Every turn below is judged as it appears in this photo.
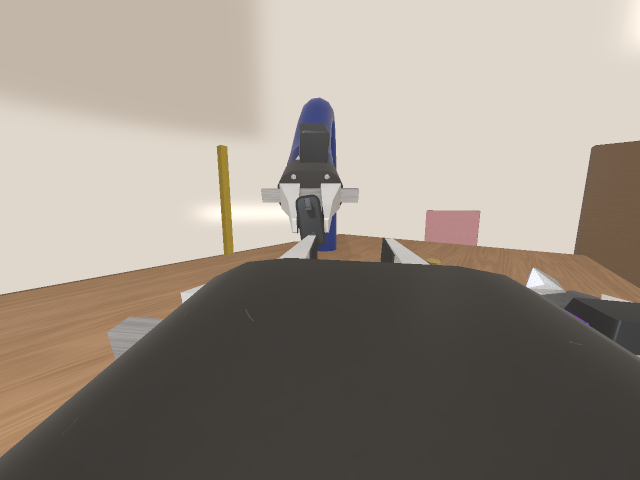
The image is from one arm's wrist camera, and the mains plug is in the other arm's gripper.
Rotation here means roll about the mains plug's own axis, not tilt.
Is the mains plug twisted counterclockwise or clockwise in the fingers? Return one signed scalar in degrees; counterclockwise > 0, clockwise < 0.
8

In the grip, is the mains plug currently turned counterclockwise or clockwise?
Counterclockwise
